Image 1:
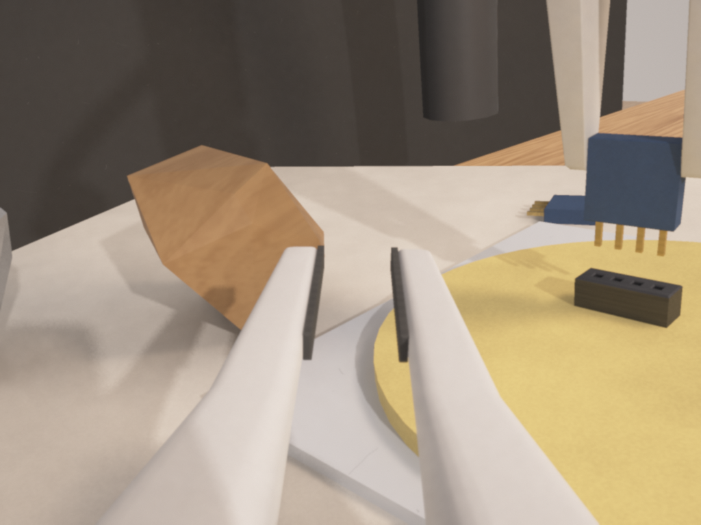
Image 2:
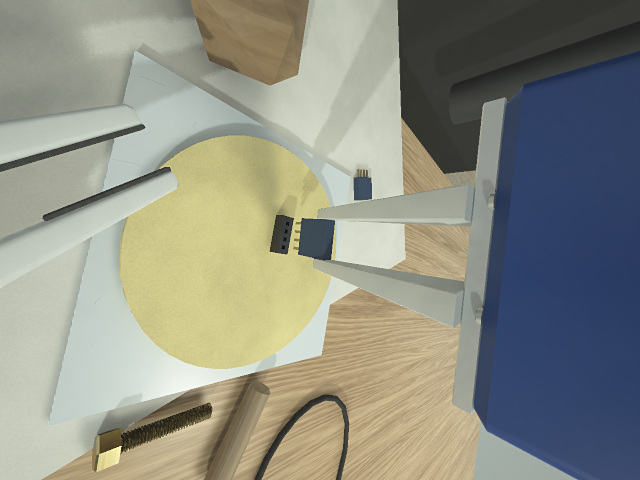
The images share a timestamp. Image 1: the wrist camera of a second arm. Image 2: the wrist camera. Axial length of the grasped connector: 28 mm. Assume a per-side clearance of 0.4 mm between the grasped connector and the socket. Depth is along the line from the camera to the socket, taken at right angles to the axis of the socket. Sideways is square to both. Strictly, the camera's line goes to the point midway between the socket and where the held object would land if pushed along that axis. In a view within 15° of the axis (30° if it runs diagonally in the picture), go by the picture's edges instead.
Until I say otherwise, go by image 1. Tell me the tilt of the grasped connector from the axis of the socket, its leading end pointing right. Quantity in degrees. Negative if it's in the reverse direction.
-1
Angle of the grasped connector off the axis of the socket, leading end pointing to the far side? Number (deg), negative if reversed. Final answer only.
1
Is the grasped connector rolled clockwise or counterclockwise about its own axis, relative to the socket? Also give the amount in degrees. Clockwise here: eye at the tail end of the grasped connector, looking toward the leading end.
7° counterclockwise
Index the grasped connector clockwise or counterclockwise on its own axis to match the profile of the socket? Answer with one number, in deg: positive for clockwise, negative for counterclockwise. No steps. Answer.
7
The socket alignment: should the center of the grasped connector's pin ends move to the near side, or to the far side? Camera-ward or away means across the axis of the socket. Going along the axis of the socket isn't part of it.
Near side
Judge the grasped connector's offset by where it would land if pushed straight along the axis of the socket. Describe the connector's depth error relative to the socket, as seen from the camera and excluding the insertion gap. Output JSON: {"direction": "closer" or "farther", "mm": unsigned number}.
{"direction": "farther", "mm": 1.3}
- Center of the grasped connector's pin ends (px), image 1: x=628, y=250
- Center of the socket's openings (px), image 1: x=627, y=280
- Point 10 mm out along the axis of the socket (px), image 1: x=629, y=243
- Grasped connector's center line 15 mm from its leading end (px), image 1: x=633, y=192
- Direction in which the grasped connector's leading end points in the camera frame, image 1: [0.07, 0.93, 0.37]
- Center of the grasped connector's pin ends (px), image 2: x=295, y=235
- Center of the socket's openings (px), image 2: x=285, y=235
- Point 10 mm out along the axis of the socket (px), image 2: x=296, y=236
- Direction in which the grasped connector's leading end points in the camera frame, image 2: [-0.71, -0.10, 0.70]
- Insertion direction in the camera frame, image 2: [-0.71, -0.07, 0.70]
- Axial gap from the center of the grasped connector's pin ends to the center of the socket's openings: 7.8 mm
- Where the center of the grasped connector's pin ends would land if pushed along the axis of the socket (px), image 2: x=287, y=234
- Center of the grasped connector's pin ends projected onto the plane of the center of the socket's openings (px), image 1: x=627, y=278
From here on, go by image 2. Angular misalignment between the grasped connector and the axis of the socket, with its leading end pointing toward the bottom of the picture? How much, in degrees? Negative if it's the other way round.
-2
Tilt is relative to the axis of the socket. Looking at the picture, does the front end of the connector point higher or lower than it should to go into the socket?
higher
